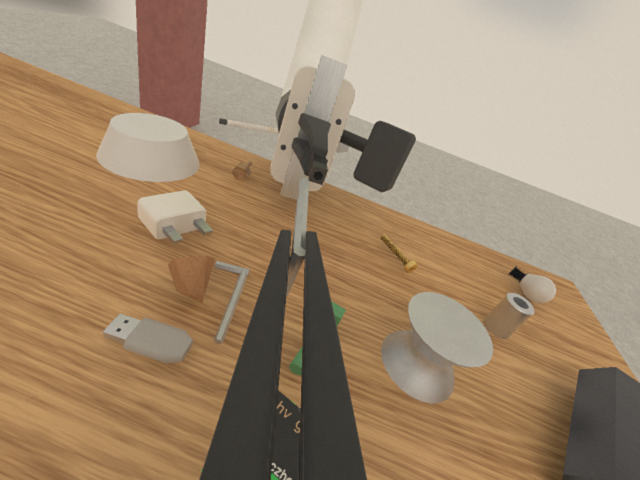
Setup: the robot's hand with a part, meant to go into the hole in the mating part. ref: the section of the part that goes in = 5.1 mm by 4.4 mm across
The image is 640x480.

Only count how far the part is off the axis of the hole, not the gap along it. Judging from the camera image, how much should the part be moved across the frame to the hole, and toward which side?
7.2 mm toward the right

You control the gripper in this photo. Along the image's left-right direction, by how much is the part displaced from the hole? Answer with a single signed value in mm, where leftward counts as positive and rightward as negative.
+7.2 mm

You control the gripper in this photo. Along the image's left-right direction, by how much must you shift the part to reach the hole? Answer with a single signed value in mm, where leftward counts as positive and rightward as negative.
-7.2 mm

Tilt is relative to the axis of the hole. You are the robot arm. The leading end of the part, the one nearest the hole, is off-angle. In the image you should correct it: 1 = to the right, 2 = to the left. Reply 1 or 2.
2

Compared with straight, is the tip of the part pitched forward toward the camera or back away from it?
The tip is pitched forward toward the camera.

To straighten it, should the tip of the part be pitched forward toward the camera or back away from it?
The tip should be pitched back away from the camera.

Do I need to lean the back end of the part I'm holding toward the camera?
Yes.
